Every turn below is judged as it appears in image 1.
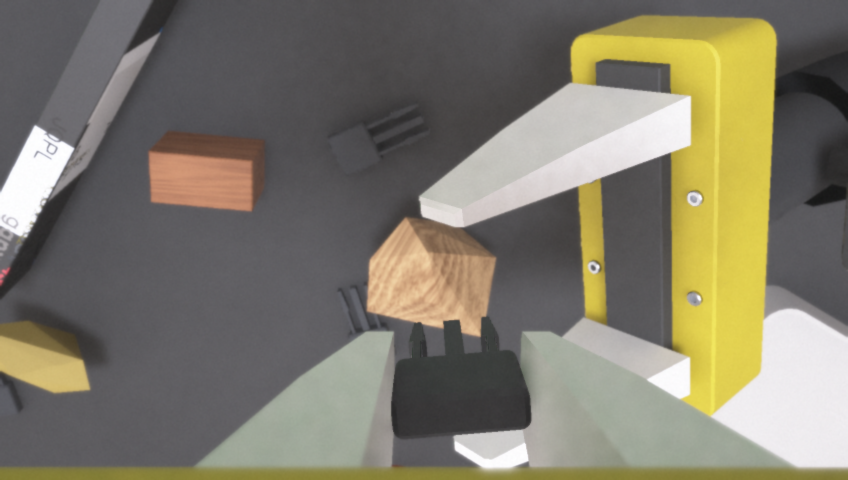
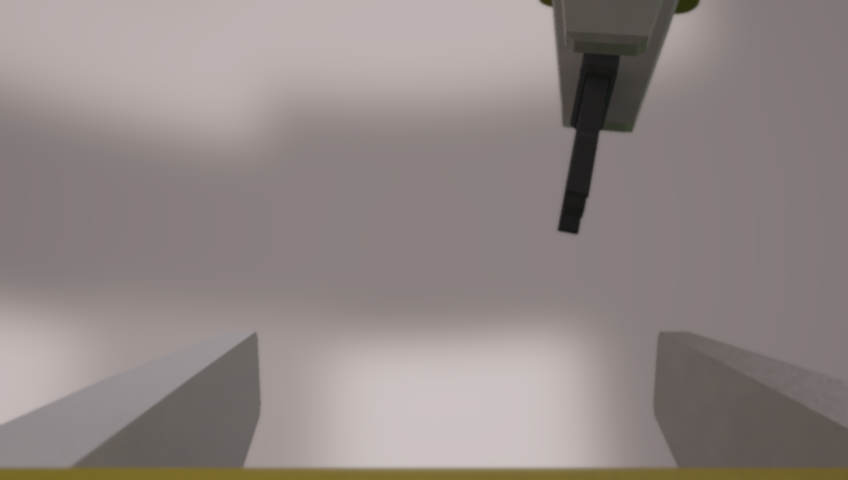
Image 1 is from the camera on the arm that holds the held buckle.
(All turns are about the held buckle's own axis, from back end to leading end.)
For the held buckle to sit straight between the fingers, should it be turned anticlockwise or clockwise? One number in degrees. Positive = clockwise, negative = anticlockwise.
5
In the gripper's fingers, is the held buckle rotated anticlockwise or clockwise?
anticlockwise
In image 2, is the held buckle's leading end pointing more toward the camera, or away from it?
toward
